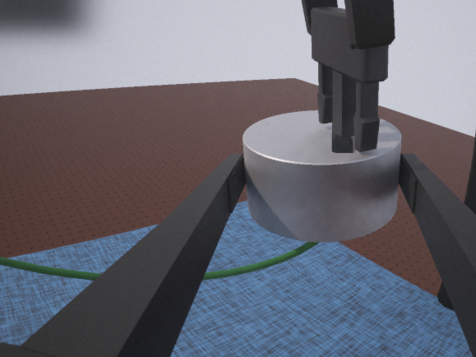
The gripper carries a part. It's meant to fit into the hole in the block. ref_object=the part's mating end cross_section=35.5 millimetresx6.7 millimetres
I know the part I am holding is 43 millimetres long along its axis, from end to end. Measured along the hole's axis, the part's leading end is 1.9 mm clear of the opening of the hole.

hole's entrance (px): [343, 133]
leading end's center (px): [345, 133]
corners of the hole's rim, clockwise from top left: [332, 118], [352, 118], [356, 153], [331, 152]
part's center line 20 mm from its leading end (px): [346, 78]
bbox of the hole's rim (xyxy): [331, 118, 356, 153]
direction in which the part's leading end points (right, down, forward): [0.02, 0.95, 0.30]
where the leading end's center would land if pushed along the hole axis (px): [345, 138]

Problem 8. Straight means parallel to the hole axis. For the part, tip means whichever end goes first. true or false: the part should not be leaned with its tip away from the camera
true

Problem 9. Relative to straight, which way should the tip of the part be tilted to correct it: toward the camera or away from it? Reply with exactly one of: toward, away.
toward

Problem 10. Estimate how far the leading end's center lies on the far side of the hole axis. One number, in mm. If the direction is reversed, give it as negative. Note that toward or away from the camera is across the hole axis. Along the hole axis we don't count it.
-5.2

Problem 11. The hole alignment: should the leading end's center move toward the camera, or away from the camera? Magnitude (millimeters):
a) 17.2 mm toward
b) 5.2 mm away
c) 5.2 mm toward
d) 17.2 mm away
b

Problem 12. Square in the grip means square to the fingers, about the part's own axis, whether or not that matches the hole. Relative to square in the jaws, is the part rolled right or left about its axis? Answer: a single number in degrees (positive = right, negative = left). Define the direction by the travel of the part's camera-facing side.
7.5

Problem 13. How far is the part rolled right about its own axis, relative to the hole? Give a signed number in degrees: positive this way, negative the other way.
26.4

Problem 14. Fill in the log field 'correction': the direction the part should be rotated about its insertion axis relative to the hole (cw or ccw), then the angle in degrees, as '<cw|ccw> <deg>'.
cw 26.4

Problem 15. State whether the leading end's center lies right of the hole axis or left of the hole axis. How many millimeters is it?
right, 0.8 mm

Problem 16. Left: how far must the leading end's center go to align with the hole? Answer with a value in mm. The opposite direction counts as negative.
0.8

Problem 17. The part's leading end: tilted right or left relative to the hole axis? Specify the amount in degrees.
right, 0.1°
